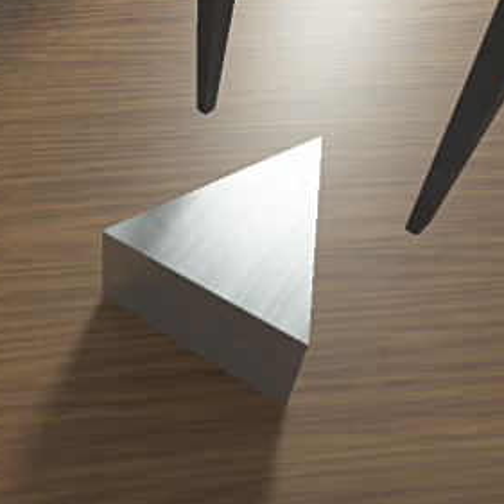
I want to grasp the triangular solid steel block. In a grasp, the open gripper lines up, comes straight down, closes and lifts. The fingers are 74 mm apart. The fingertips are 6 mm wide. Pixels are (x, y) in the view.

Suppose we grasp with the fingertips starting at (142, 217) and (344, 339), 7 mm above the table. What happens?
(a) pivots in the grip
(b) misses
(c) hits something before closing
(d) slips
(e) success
e
